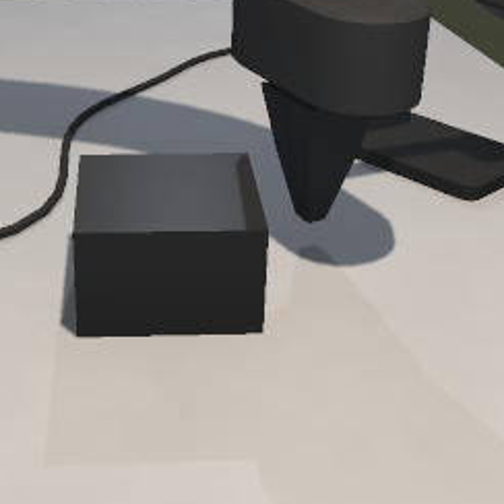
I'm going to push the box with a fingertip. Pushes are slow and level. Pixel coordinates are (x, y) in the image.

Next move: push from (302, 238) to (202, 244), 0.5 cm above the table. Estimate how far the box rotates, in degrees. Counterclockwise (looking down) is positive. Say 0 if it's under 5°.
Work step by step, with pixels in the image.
In the image, it goes mostly left.
The center of mass is at (167, 240). Projected to the push's height, it's at (167, 278).
The push's line passes above the center of mass.
Pushing left, above the center of mass, turns it counterclockwise.
Answer: 27
